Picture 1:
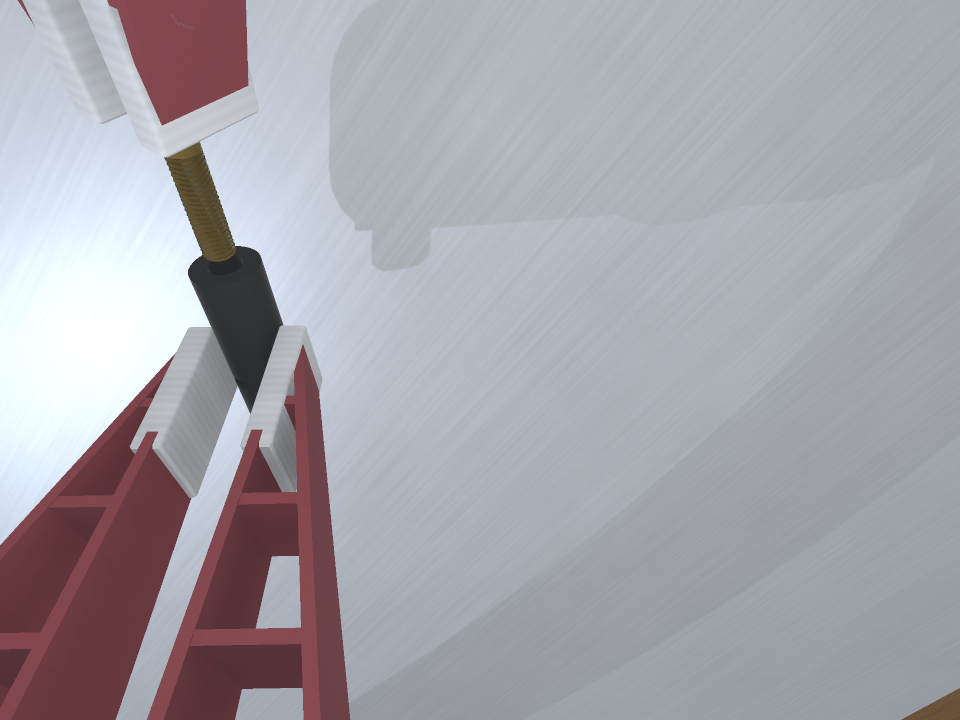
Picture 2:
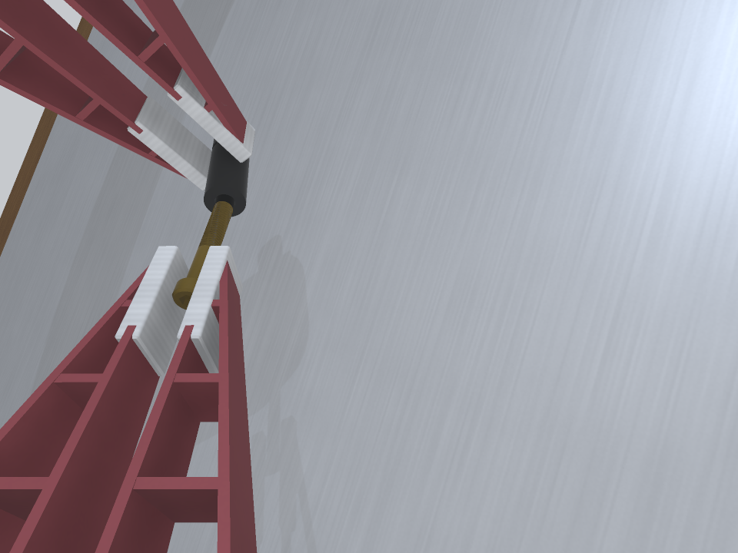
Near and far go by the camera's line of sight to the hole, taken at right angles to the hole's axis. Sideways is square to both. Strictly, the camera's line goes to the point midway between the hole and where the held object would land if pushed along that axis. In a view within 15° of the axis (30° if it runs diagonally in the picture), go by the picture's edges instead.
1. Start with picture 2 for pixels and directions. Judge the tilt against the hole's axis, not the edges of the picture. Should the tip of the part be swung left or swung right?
It should be swung left.
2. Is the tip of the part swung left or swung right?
It's swung right.
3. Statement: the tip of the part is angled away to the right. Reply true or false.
true
